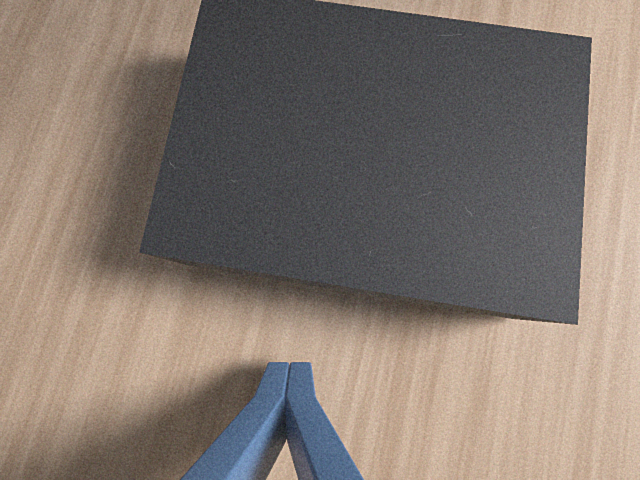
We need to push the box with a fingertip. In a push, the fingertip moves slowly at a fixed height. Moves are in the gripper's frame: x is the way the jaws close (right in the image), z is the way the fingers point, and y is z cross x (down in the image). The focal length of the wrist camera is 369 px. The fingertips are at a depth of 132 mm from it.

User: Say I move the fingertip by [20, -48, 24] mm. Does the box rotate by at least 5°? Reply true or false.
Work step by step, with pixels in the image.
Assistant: The push goes from [290, 384] to [345, 236].
In the image, it goes mostly up.
The center of mass is at [368, 162]. Projected to the push's height, it's at [365, 172].
The push's line passes through the center of mass.
Pushing up, through the center of mass, slides it with almost no turn.
Answer: false
